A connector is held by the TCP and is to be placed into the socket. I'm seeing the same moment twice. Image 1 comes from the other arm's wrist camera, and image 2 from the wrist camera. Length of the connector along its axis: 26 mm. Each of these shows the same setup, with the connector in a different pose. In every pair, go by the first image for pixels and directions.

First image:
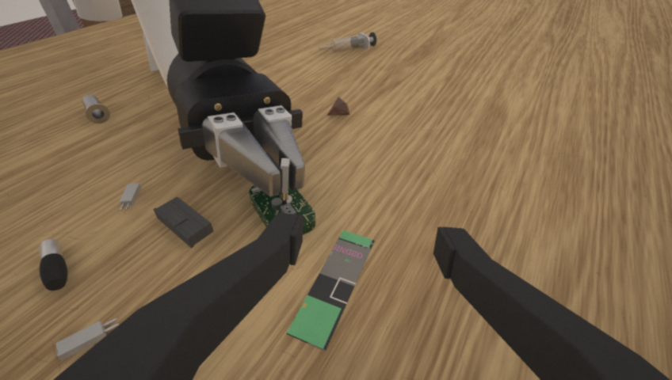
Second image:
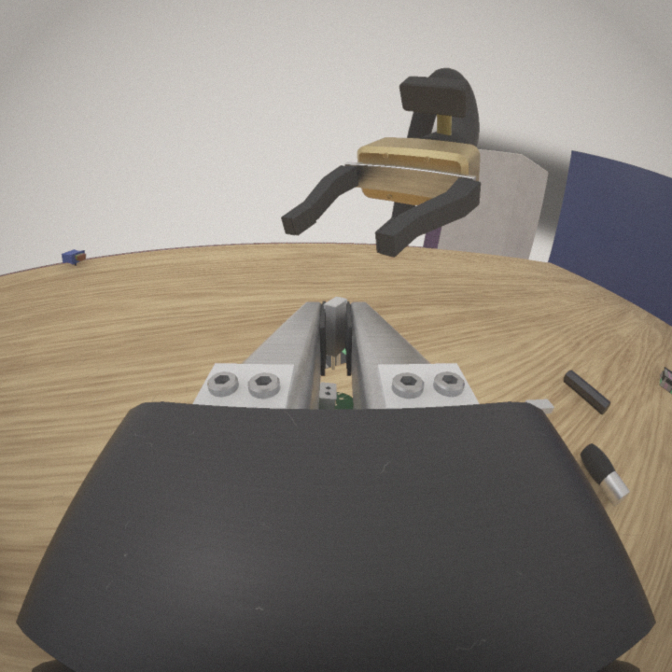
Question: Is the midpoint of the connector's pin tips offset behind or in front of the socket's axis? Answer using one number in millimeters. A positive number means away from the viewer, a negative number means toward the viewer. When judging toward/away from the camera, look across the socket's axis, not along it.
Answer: -0.9
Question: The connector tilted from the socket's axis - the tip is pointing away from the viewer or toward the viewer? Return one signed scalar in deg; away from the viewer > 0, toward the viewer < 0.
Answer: -3
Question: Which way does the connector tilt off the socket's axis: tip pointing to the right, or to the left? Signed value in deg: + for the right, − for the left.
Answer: -6
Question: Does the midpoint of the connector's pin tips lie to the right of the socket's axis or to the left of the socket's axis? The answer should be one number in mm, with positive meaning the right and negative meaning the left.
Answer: -1.4
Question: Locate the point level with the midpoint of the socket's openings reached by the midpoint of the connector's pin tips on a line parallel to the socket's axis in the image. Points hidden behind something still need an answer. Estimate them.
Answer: (285, 210)
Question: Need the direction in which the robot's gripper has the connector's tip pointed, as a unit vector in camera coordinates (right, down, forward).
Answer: [-0.11, 0.78, 0.61]

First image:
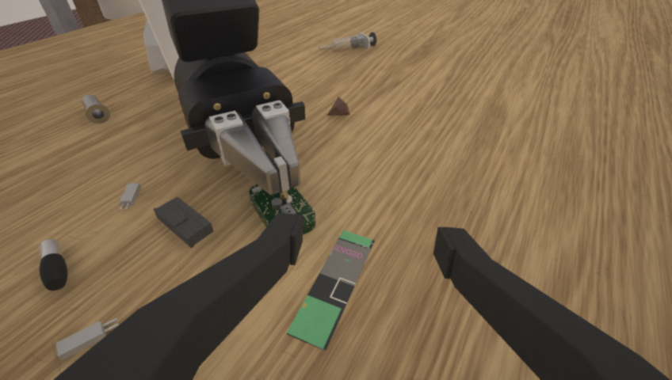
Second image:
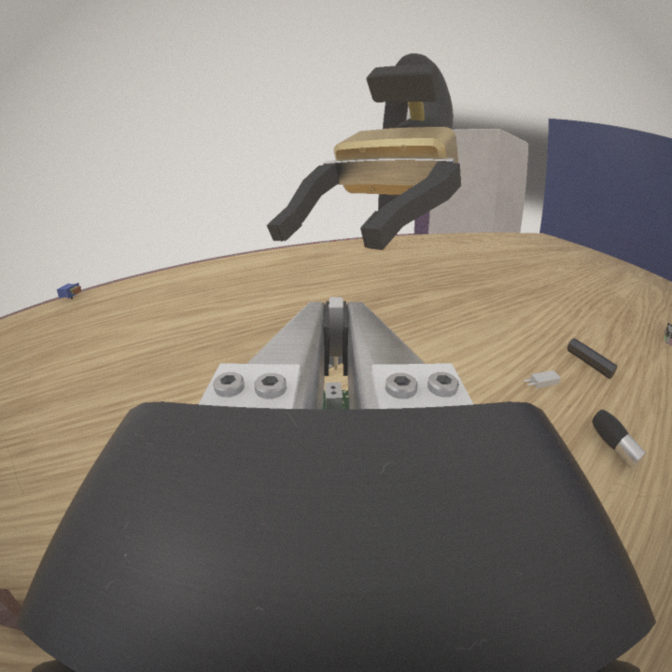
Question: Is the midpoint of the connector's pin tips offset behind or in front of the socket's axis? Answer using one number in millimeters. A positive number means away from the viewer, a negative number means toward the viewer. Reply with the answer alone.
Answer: +0.4
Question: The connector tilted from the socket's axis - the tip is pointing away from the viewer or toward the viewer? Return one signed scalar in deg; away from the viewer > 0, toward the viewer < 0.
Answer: -1
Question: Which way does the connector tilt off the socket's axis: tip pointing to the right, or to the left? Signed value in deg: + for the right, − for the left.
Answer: +1
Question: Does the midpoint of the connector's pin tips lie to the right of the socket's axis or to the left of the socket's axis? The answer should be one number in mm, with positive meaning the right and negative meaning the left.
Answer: -1.1
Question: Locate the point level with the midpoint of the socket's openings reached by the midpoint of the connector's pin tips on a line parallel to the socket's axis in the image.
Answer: (286, 209)
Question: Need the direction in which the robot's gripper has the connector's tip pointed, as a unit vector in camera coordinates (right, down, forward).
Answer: [0.01, 0.76, 0.65]

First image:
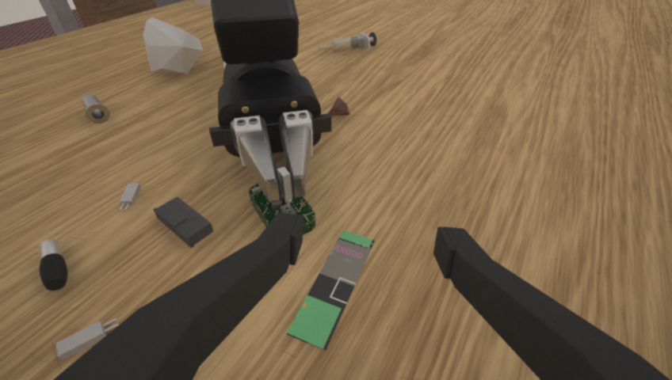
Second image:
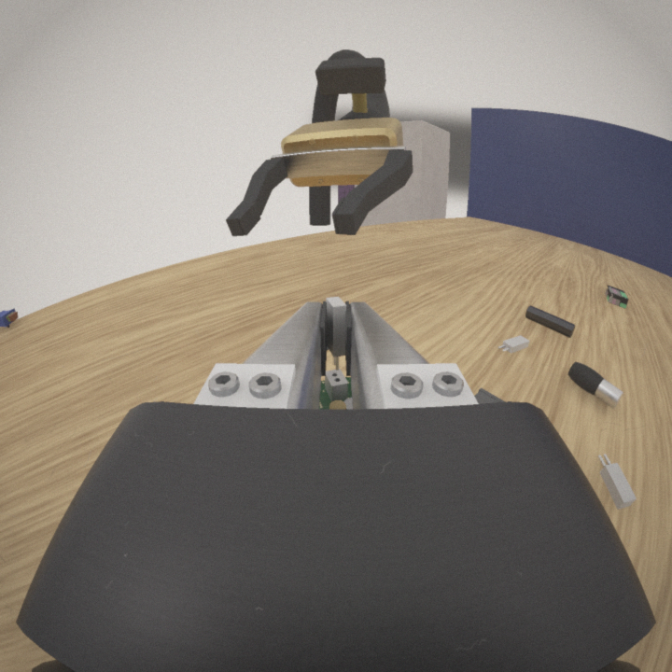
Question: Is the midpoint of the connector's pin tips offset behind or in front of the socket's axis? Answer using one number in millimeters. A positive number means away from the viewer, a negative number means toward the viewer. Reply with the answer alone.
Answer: +0.1
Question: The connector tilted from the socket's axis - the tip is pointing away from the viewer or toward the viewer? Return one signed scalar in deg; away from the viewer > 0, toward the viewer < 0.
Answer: 0
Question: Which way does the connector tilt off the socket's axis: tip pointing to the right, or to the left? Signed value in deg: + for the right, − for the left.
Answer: 0
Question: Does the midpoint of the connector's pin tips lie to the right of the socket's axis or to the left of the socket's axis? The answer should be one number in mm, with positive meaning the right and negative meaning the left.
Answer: 0.0
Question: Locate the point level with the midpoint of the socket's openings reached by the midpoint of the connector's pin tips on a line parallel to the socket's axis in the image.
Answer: (288, 209)
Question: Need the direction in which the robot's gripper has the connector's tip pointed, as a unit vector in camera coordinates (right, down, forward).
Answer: [-0.01, 0.75, 0.67]

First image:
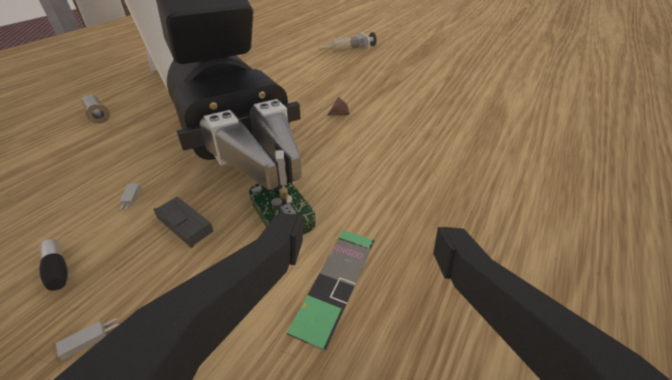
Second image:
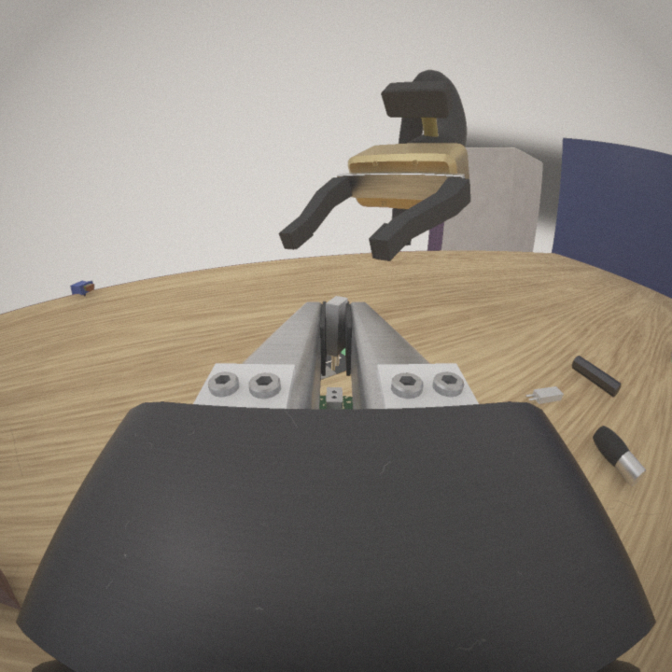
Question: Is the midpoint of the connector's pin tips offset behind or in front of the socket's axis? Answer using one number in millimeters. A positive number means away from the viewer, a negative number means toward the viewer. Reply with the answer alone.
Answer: +3.0
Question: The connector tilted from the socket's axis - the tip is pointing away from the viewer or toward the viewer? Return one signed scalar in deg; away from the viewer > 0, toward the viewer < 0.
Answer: 0
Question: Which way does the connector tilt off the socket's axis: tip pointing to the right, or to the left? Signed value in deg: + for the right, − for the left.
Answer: 0
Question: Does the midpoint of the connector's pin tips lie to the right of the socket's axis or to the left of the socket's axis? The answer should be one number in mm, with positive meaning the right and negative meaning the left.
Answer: -1.1
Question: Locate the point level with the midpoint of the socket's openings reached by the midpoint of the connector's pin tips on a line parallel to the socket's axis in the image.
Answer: (285, 206)
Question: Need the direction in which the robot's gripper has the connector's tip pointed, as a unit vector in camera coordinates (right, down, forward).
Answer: [-0.01, 0.75, 0.67]

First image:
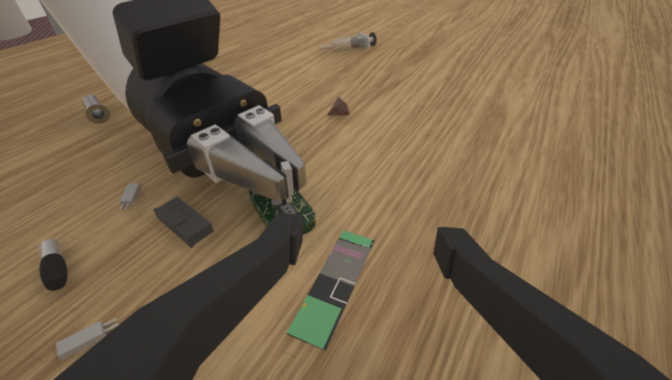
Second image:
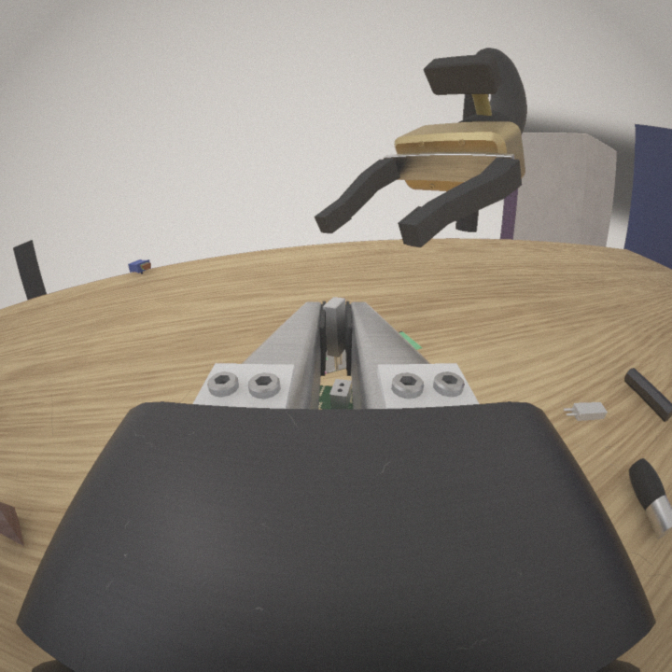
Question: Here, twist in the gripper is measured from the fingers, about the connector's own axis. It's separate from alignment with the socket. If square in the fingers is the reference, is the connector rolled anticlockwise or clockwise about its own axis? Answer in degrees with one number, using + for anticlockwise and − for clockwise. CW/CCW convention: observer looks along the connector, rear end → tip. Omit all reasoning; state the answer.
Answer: -24
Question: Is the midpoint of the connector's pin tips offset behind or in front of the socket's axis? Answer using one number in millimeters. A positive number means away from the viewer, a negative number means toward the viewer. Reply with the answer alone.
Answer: -0.9
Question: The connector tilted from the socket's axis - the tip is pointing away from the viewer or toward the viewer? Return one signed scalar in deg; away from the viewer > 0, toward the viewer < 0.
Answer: -2
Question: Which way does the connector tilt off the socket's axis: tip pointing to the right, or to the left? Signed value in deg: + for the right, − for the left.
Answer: -1
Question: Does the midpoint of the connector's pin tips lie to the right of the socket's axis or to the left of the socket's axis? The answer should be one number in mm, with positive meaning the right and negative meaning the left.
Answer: +1.4
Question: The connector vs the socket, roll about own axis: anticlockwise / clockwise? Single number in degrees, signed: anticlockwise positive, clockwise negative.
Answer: -11
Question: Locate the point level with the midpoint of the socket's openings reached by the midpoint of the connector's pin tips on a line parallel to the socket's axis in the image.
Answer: (290, 210)
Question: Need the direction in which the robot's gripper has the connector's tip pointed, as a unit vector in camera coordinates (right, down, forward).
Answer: [-0.02, 0.77, 0.64]

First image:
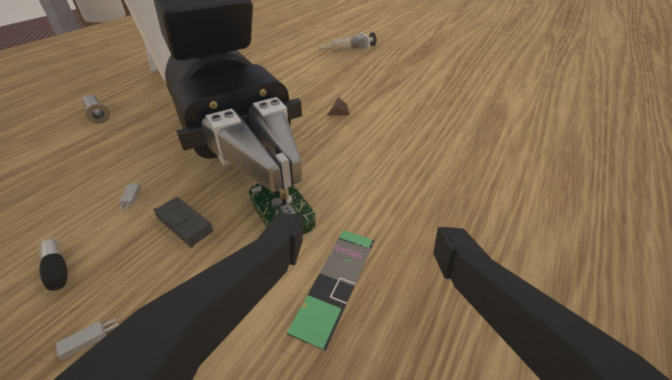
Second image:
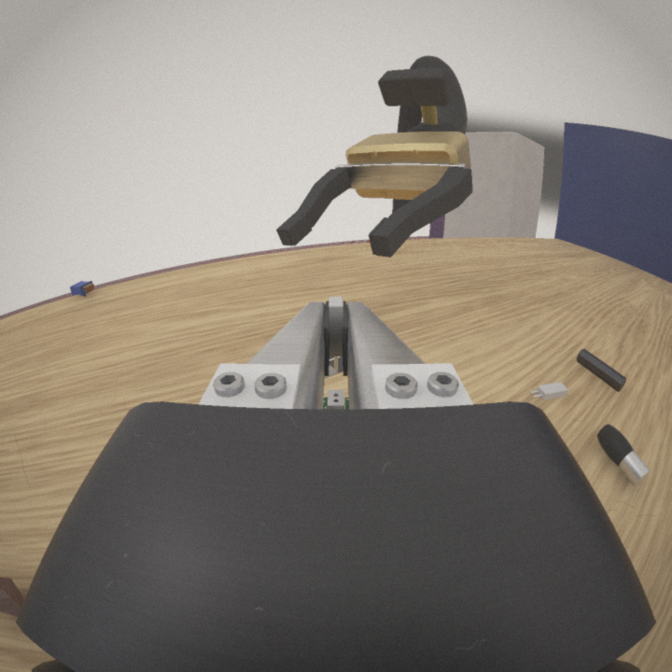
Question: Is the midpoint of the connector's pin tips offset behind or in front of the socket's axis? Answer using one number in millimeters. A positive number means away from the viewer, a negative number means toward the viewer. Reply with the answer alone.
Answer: 0.0
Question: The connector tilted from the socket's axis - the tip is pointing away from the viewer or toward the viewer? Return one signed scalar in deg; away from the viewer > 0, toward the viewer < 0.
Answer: 0
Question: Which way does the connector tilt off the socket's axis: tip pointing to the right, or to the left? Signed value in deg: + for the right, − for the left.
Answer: 0
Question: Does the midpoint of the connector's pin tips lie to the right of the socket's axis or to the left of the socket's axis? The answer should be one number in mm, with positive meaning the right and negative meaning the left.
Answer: 0.0
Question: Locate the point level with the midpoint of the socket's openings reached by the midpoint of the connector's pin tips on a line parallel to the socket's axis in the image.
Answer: (288, 209)
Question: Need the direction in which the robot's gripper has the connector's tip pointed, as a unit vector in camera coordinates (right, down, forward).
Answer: [-0.01, 0.75, 0.67]
